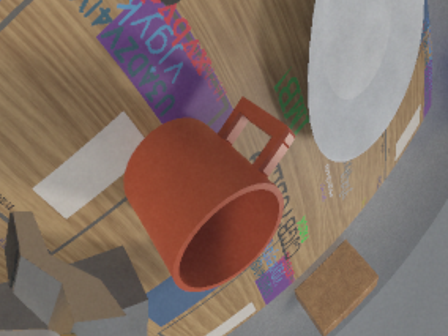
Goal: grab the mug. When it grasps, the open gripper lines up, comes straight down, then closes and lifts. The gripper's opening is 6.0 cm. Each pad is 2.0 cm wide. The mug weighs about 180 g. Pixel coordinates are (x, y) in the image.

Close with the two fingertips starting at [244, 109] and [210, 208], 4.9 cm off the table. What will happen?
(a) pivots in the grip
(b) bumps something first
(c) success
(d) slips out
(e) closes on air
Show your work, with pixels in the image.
Way in: clear.
The fingers overlap it by 2.6 cm from their tips.
Width at the pads: 0.4 cm
Once gripped, the pads press on it about 10° from head-on.
Weight: about 180 g
Center of mass: [201, 188], 3.0 cm horizontally from the middle of where it's gripped
The pads can hold that.
Answer: c
